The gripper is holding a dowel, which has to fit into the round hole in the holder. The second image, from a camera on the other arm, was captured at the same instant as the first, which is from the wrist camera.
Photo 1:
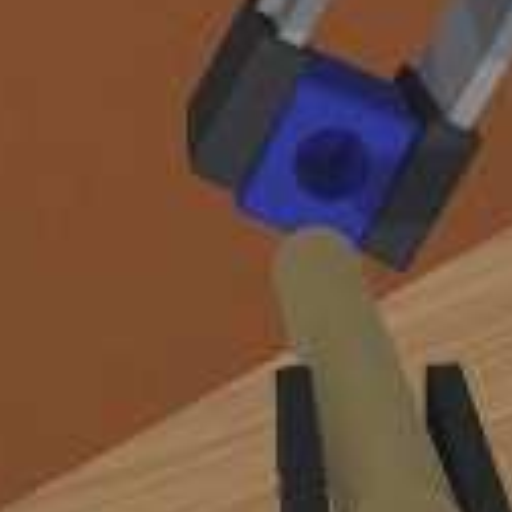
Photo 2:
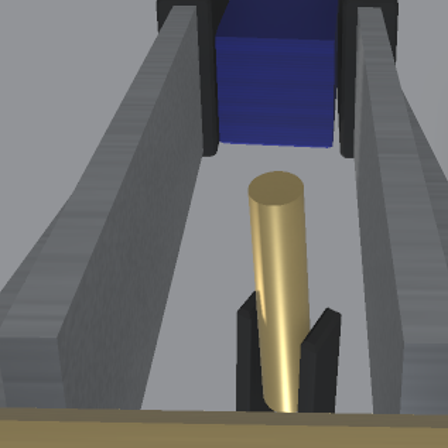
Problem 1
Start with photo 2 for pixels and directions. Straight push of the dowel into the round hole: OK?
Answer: No. Swing the dowel's rear end 2° left, pivoting on its tip. Move the dowel 1 mm right and 7 mm towards the camera. Then slide it straight in.
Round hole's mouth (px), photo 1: (332, 164)
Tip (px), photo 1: (314, 265)
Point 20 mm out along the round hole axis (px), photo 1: (353, 227)
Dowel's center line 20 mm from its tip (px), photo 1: (343, 352)
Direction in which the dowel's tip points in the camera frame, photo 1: [-0.09, -0.23, 0.97]
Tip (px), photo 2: (275, 187)
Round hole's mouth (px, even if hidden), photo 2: (282, 116)
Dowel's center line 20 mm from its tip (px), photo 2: (281, 274)
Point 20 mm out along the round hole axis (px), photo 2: (283, 214)
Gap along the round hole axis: 19 mm
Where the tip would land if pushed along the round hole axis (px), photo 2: (274, 95)
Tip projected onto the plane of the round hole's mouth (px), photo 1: (299, 200)
